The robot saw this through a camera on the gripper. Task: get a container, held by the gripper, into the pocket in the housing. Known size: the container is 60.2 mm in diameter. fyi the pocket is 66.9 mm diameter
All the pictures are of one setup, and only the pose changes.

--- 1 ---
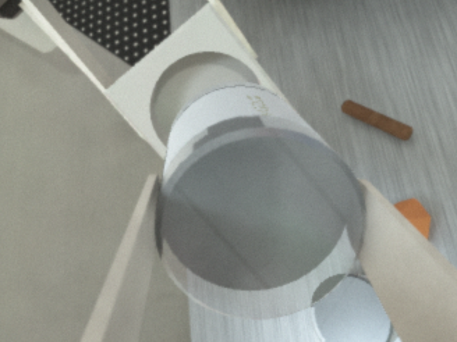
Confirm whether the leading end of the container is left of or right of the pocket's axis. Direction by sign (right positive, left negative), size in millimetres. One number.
+11.3
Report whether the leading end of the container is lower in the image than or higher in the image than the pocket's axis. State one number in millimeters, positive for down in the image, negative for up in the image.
+3.4
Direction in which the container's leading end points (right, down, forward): [-0.01, -0.25, 0.97]

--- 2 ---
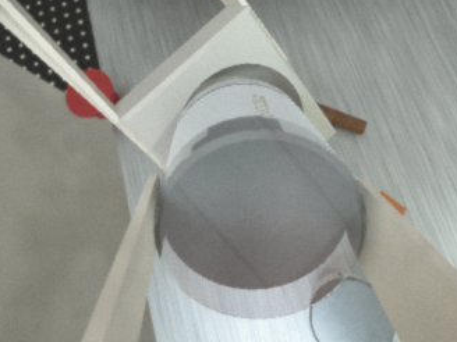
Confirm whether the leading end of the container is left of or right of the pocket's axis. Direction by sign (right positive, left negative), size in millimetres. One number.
-8.1
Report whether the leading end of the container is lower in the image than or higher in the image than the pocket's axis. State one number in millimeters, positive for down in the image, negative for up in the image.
0.0
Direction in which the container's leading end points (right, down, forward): [0.02, -0.27, 0.96]

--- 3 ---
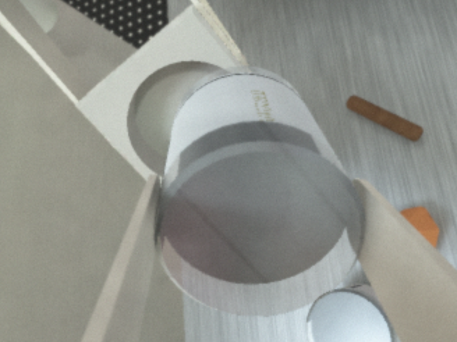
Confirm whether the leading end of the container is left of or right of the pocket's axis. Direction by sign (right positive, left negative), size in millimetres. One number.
+22.9
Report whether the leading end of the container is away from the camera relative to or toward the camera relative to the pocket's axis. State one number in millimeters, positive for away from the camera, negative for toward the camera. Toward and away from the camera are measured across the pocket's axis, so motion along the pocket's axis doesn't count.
-6.1
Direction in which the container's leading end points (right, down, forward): [0.02, -0.37, 0.93]
